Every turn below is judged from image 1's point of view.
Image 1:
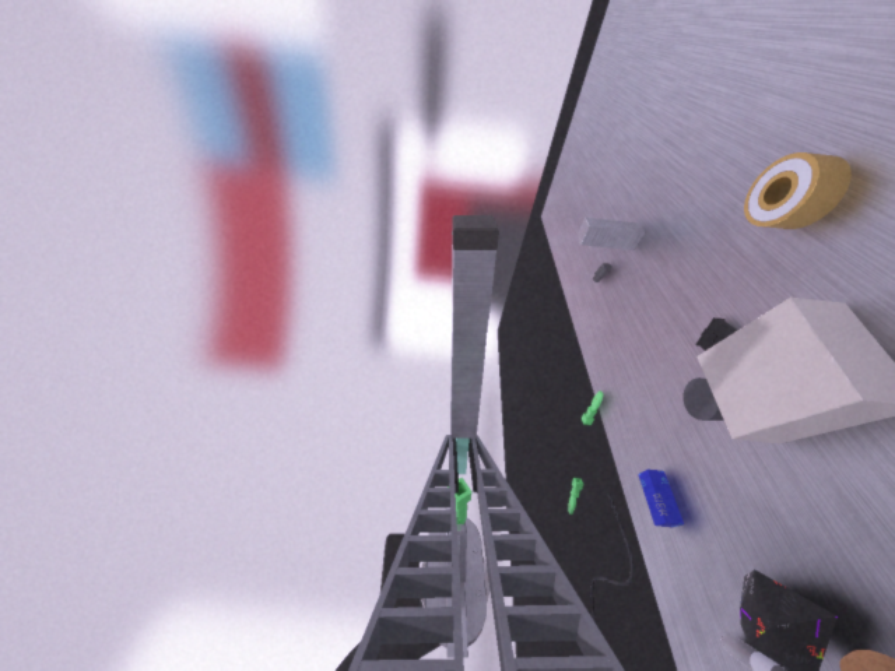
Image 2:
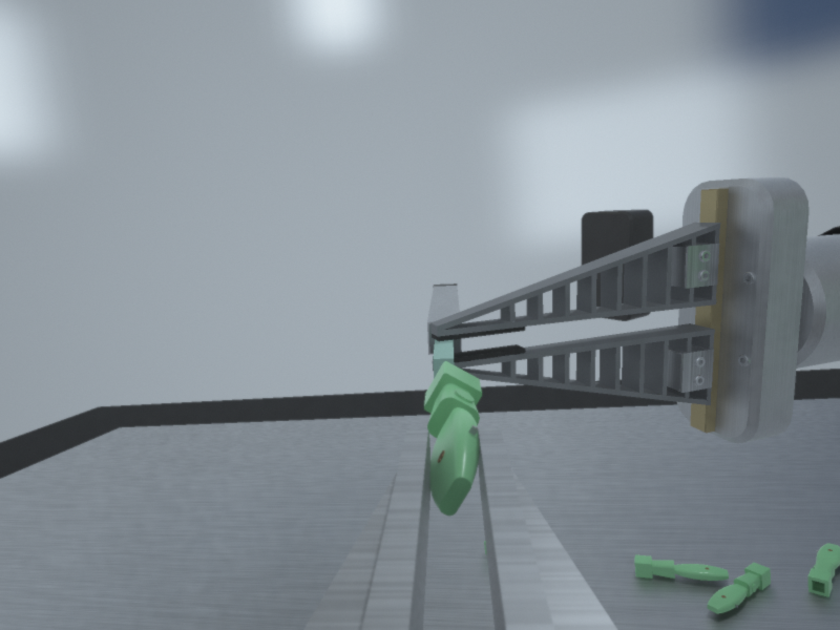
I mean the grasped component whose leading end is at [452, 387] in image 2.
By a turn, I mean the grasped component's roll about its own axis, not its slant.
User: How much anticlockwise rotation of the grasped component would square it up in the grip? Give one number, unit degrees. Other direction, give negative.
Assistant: -31
